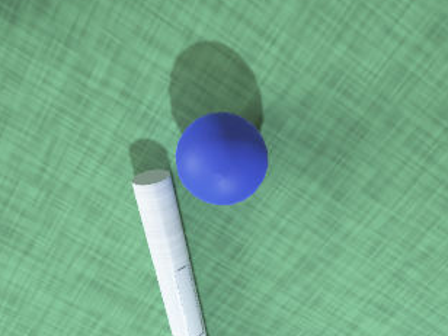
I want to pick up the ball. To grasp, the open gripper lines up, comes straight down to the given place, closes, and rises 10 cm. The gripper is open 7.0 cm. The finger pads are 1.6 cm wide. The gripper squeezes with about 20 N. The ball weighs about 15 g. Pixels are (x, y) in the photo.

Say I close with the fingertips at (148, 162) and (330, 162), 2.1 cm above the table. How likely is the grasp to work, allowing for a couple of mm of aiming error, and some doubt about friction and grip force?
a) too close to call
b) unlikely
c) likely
a
